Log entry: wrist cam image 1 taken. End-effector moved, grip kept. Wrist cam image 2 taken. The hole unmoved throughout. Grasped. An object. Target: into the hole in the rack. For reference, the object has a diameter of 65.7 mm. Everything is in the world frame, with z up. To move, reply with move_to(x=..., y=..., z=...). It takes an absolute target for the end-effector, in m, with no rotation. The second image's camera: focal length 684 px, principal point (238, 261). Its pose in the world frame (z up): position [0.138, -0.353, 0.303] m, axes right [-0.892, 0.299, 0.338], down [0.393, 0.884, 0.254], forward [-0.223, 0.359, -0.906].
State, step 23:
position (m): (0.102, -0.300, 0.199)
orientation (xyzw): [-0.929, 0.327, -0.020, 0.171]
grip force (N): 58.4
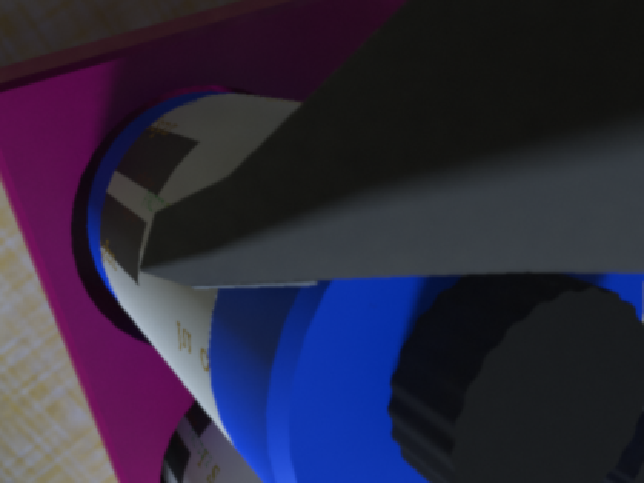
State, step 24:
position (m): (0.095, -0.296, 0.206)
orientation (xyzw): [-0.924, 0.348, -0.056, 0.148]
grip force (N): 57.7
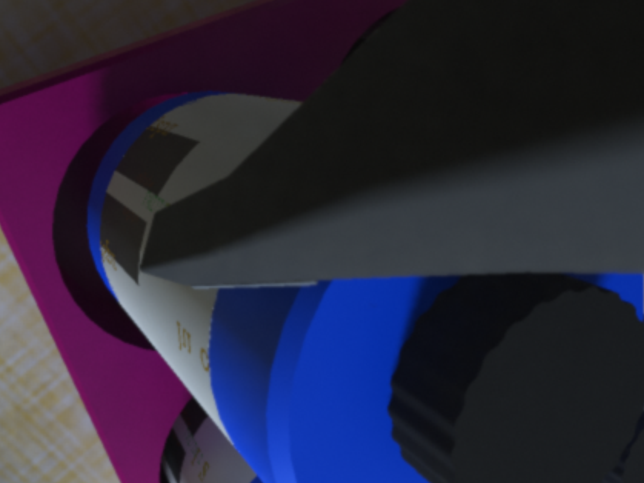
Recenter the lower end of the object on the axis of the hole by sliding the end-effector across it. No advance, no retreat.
move_to(x=0.099, y=-0.291, z=0.206)
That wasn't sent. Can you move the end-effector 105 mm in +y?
move_to(x=0.095, y=-0.191, z=0.206)
